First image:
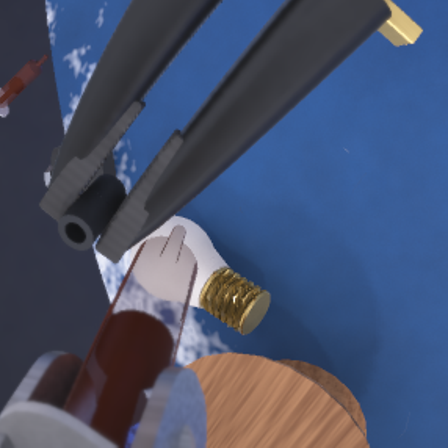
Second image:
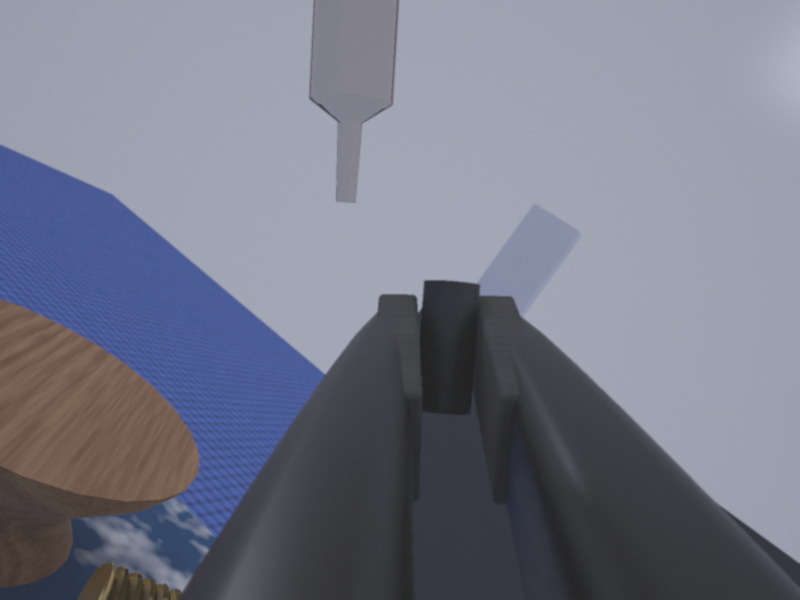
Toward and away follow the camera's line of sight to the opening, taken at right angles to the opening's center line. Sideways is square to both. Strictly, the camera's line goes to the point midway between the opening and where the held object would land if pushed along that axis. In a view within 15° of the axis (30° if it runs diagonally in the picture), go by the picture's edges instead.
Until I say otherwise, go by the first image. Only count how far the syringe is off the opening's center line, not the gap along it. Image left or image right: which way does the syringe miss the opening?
Image right

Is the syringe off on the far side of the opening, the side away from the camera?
No

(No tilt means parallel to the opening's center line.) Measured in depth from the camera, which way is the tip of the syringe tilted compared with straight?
Away from the camera
